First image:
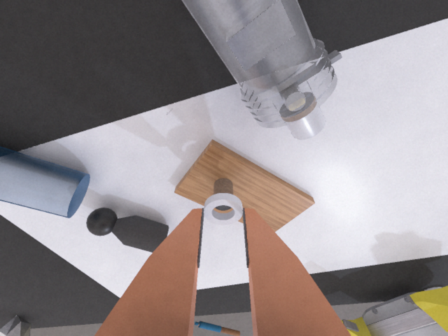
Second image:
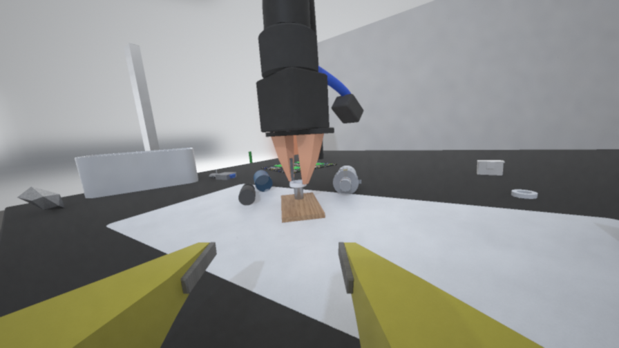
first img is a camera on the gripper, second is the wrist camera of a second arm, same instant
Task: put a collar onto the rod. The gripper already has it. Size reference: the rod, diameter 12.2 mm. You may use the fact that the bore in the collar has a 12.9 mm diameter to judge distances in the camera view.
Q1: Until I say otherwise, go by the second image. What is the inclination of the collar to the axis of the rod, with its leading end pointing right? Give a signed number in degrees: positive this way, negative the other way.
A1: 0
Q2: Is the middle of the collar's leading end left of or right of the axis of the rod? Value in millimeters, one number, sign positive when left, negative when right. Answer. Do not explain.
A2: 0.0
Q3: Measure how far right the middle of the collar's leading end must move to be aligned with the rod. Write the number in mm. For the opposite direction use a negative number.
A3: 0.0
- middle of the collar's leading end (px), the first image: (223, 205)
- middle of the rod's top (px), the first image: (223, 203)
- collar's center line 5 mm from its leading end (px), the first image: (223, 212)
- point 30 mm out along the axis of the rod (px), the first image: (223, 251)
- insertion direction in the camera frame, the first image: [0.00, -0.63, 0.78]
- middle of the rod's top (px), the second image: (298, 186)
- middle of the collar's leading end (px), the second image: (298, 185)
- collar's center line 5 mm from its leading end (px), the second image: (298, 181)
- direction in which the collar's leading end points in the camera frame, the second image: [0.06, 0.98, 0.19]
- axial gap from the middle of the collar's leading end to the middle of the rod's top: 1.7 mm
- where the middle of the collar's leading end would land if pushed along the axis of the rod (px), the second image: (298, 186)
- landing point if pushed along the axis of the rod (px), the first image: (223, 203)
